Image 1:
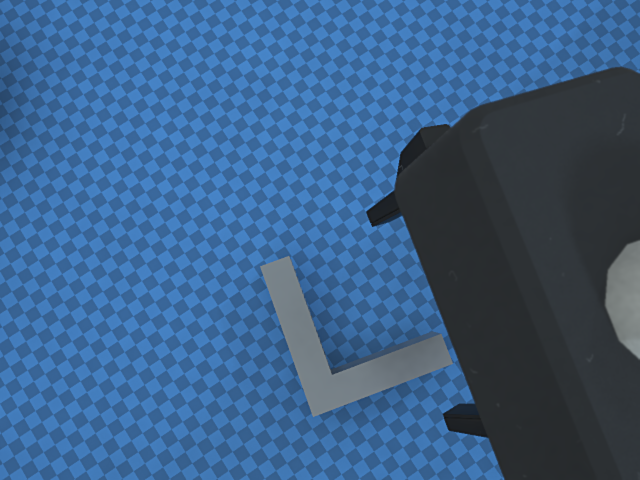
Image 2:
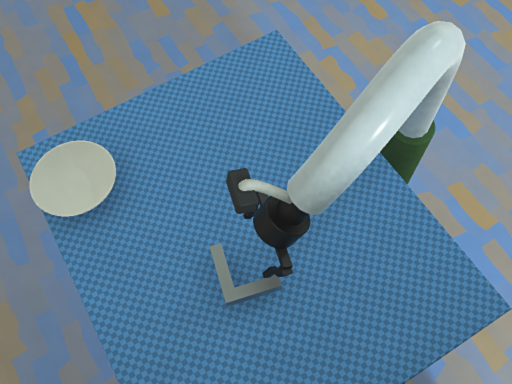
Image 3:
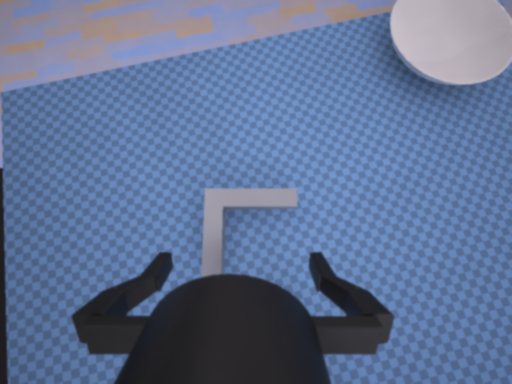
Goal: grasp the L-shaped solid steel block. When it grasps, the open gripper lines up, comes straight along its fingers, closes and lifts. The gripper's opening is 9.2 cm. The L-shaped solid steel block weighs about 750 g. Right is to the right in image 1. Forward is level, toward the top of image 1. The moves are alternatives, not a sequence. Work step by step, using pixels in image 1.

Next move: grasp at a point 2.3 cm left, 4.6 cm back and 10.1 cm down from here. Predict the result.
Open fingertips: (329, 314) and (376, 446)
Their height above the table: 1.8 cm
Way in: clear.
The fingers overlap it by 1.2 cm from their tips.
Width at the pads: 2.0 cm
Once gripped, the pads press on it head-on.
Weight: about 750 g
Center of mass: (338, 347)
The pads can hold that.
Answer: It's held firmly, and lifts cleanly.

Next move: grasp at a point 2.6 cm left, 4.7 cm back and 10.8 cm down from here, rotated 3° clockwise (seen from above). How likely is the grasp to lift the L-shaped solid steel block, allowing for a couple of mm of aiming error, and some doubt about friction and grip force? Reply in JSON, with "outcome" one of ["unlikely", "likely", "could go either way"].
Open fingertips: (328, 314) and (368, 446)
Their height above the table: 1.0 cm
Way in: clear.
The fingers overlap it by 2.1 cm from their tips.
Width at the pads: 2.1 cm
Once gripped, the pads press on it head-on.
Weight: about 750 g
Center of mass: (338, 347)
The pads can hold that.
Answer: {"outcome": "likely"}

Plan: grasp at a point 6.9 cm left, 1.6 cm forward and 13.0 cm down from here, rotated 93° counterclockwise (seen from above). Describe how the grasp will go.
Open fingertips: (229, 311) and (344, 263)
Their height above the table: -1.1 cm
Way in: a finger hits the table at (341, 244).
Answer: A finger hits the table on the way in.
